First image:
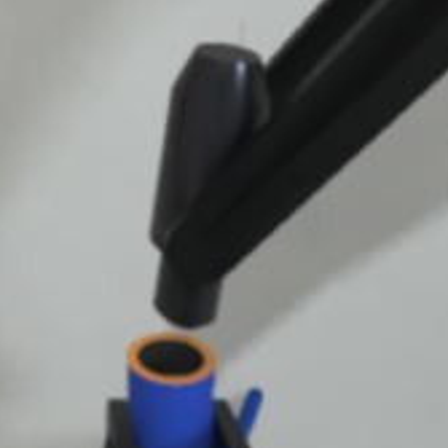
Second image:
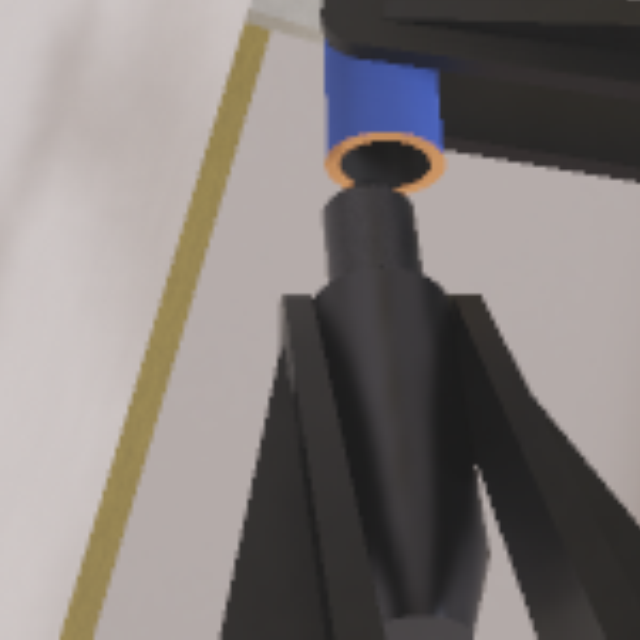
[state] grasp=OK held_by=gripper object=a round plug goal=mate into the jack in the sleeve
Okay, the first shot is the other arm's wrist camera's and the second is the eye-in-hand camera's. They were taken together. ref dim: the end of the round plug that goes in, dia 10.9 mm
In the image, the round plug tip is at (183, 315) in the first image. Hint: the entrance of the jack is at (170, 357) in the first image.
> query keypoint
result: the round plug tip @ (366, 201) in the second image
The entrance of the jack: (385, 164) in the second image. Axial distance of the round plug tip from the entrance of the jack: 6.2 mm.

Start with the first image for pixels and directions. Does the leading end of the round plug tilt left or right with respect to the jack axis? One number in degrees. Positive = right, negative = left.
-7.5

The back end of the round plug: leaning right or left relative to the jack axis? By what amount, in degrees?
7.5° right

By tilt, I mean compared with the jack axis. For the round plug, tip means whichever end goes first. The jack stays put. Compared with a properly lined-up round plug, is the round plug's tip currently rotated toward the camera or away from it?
The tip is rotated 2.7° away from the camera.

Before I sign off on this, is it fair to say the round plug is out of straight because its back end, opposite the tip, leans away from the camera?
No

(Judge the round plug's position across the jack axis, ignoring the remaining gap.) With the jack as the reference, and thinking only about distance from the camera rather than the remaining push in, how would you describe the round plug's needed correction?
Closer to the camera

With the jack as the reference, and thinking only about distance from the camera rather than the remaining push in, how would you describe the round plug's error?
Further from the camera than the target
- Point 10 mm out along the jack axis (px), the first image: (171, 303)
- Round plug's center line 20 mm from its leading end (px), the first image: (201, 209)
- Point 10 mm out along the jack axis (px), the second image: (389, 242)
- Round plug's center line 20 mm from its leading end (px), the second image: (385, 361)
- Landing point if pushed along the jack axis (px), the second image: (364, 154)
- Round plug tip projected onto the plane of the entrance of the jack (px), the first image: (183, 349)
